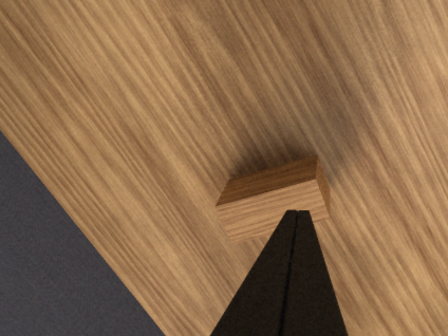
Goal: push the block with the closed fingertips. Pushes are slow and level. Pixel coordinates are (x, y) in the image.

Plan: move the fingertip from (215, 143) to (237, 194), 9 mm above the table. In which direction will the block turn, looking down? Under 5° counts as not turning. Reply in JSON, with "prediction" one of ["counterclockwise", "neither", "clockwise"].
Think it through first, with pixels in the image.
In the image, it goes mostly down.
The center of mass is at (276, 197). Projected to the push's height, it's at (278, 190).
The push's line passes left of the center of mass.
Pushing down, left of the center of mass, turns it counterclockwise.
Answer: {"prediction": "counterclockwise"}
